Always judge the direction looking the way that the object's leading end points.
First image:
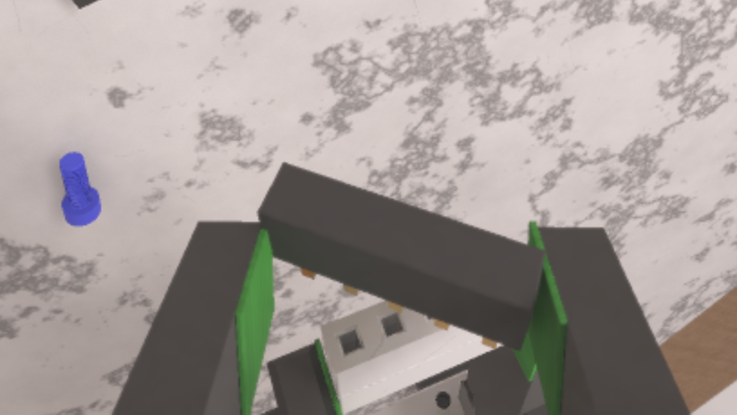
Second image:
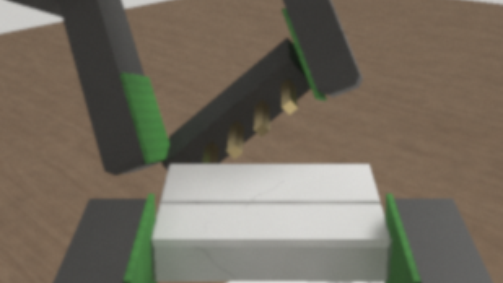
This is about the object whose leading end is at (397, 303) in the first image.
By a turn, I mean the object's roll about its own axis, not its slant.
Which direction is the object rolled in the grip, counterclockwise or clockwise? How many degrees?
19.2 degrees clockwise

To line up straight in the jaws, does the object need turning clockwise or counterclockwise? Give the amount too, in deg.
19.2 degrees counterclockwise

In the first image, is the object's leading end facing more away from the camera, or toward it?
Away
